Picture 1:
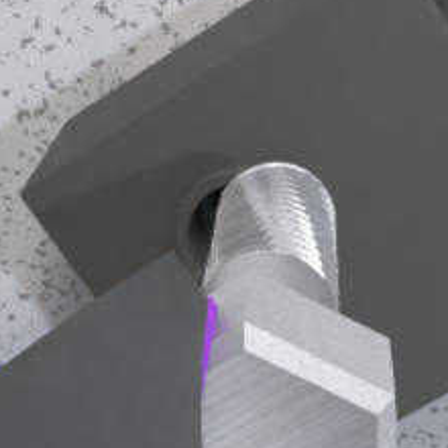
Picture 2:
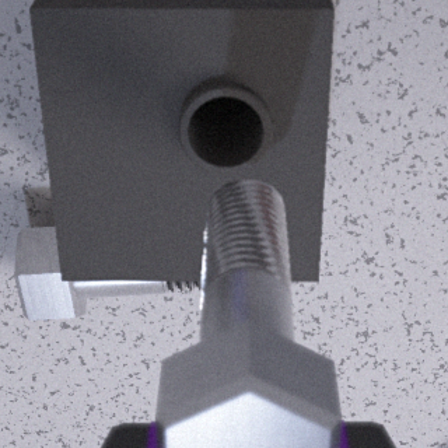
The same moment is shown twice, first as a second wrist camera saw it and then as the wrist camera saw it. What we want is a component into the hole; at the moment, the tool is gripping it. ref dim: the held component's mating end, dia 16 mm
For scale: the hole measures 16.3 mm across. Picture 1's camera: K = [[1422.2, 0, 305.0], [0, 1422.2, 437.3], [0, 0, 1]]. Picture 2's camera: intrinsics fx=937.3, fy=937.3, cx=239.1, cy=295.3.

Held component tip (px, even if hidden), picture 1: (277, 217)
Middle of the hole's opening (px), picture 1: (242, 236)
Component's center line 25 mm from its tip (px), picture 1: (270, 283)
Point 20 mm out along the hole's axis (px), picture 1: (235, 284)
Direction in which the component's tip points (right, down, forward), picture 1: [0.01, -0.45, 0.89]
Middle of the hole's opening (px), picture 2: (225, 132)
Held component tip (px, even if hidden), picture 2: (245, 211)
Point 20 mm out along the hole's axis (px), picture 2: (224, 173)
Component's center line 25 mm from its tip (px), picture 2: (246, 276)
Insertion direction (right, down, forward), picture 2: [0.00, -0.54, 0.84]
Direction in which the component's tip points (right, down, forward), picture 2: [0.00, -0.54, 0.84]
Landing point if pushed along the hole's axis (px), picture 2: (245, 172)
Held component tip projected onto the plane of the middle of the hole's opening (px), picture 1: (280, 179)

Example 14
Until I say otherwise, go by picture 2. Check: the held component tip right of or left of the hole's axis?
Right

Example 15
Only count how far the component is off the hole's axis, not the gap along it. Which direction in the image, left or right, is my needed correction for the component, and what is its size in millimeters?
Left, 4 mm

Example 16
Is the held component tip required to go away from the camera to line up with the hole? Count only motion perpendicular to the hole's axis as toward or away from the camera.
No

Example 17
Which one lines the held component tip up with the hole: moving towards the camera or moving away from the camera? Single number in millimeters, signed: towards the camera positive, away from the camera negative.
9

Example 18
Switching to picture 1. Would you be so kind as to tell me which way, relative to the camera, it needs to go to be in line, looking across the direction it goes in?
Away from the camera

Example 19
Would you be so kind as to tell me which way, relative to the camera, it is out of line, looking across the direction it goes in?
Toward the camera
